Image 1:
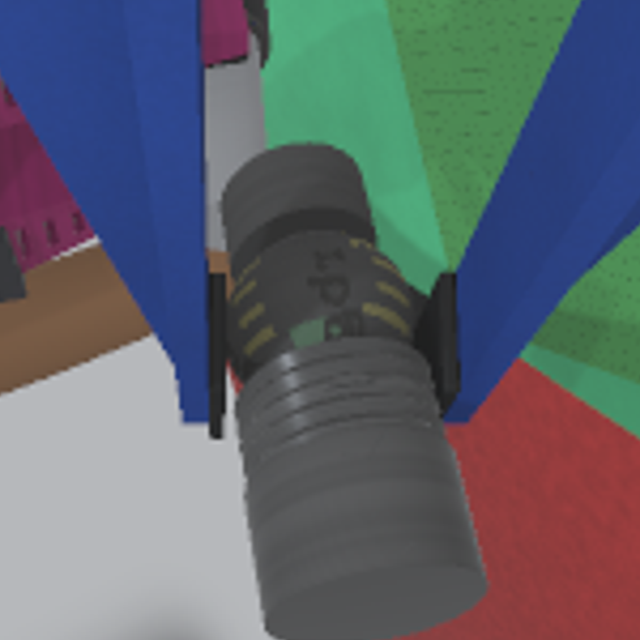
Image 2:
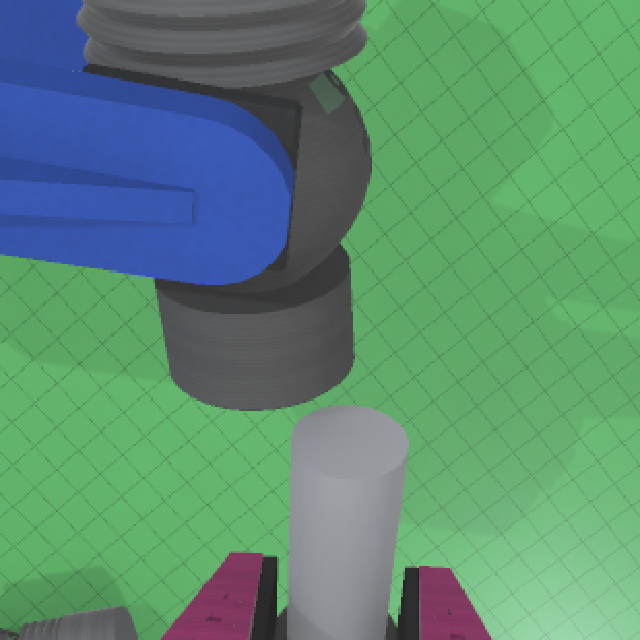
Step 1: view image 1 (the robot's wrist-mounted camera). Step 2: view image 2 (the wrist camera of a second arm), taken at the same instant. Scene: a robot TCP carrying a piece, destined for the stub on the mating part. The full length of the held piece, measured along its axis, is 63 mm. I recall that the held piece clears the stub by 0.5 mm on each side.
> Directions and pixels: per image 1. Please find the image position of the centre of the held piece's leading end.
(291, 198)
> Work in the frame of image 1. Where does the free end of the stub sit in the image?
(231, 226)
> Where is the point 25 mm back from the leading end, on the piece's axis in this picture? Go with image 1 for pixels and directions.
(320, 344)
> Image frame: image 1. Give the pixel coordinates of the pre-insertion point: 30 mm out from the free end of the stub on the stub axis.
(243, 403)
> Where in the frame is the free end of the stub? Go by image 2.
(350, 440)
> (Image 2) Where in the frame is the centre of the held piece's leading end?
(262, 361)
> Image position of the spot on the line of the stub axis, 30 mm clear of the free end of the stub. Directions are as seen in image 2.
(368, 181)
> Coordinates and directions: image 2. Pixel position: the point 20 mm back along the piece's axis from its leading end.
(243, 185)
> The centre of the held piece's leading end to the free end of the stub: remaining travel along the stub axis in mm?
3.5 mm
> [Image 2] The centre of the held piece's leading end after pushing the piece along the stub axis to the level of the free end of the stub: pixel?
(262, 386)
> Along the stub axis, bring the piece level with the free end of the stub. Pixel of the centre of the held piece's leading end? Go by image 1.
(289, 177)
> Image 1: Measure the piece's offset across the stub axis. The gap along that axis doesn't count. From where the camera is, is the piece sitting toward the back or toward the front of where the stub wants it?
front
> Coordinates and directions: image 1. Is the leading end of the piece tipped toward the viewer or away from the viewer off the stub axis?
Away
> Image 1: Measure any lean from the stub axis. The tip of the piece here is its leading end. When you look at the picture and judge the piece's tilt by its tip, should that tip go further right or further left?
The tip should go further right.
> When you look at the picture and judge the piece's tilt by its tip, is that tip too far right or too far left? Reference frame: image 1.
The tip is too far left.
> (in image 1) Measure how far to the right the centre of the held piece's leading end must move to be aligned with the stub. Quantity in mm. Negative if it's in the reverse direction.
-9.2
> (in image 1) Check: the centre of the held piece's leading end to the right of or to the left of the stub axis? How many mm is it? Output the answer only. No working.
9.2 mm right
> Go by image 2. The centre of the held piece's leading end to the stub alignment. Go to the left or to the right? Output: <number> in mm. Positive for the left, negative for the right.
-10.0
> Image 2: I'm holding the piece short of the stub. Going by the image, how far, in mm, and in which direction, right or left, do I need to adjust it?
10.0 mm, right
